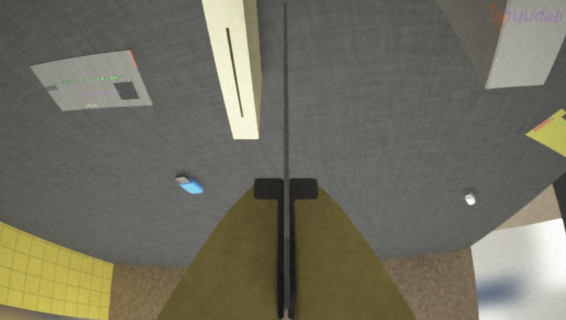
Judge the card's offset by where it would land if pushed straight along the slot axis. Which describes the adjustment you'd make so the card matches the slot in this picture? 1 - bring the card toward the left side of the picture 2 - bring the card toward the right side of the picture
1
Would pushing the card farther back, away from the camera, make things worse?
No
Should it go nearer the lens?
No
